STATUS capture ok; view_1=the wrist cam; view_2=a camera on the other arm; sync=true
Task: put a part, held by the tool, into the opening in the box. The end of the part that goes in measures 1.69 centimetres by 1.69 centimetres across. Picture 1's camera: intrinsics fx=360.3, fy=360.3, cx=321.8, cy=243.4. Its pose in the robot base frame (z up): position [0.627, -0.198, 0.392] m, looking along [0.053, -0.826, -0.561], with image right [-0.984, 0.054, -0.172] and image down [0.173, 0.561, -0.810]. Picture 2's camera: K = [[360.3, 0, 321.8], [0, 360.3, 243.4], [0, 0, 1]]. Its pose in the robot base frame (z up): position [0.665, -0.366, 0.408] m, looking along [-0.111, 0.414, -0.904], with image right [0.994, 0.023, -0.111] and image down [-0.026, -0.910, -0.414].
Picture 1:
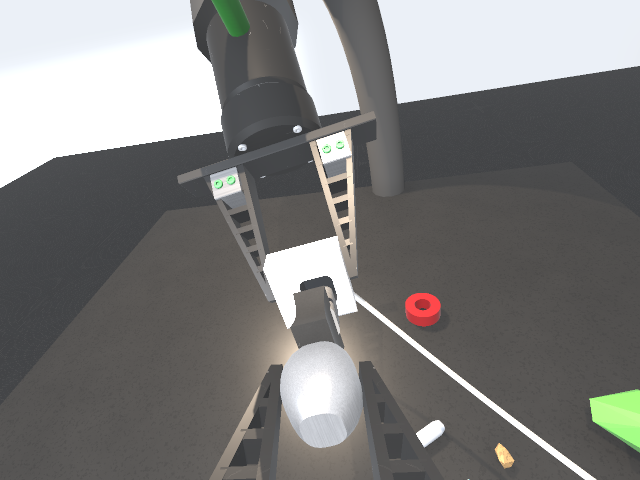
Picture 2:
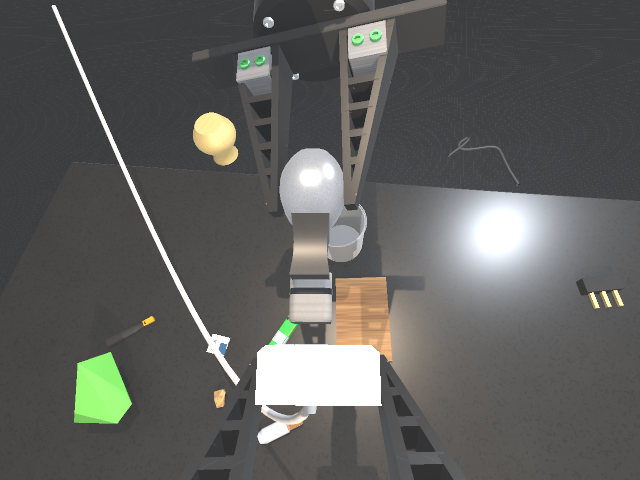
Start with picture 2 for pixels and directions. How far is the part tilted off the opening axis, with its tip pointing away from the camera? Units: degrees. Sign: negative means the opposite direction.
0
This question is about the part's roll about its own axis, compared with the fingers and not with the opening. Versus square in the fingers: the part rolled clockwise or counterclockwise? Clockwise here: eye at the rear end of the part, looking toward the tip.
counterclockwise
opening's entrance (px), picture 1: (318, 292)
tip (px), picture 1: (319, 301)
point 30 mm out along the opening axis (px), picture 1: (319, 327)
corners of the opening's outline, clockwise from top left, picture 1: (297, 282), (330, 274), (339, 301), (307, 309)
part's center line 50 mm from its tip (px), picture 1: (321, 374)
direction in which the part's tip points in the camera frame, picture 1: [-0.03, -0.43, 0.90]
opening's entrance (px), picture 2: (310, 344)
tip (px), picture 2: (311, 322)
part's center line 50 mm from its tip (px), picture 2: (312, 207)
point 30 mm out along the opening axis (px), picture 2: (311, 270)
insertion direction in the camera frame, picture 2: [0.00, 0.96, -0.26]
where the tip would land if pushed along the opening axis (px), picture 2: (310, 344)
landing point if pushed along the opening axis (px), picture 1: (318, 292)
